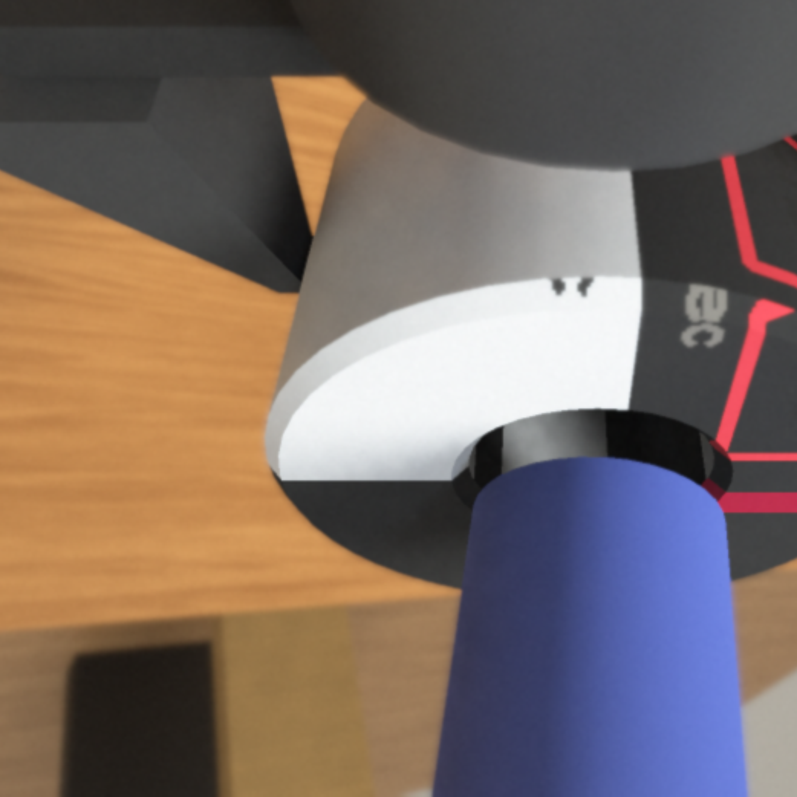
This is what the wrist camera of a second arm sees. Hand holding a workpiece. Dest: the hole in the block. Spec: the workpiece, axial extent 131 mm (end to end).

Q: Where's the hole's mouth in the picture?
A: [591, 482]
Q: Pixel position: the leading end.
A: [597, 524]
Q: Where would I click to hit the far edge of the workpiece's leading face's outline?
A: [599, 578]
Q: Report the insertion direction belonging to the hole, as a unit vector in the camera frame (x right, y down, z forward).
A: [0.00, -0.74, 0.67]
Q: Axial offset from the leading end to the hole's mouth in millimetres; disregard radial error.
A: 5.6 mm
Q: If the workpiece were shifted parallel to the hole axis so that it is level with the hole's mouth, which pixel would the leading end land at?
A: [595, 480]
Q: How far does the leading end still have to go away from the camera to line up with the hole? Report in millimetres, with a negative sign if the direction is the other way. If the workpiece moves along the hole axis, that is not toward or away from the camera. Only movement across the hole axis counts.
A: 0.3
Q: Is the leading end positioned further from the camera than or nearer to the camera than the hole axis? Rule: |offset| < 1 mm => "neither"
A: neither
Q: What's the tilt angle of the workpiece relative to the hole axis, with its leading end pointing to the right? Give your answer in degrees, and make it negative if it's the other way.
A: 4
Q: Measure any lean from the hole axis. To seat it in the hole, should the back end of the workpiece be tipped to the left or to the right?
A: right
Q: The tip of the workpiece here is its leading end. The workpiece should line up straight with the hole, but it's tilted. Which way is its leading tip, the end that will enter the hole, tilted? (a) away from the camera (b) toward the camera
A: a
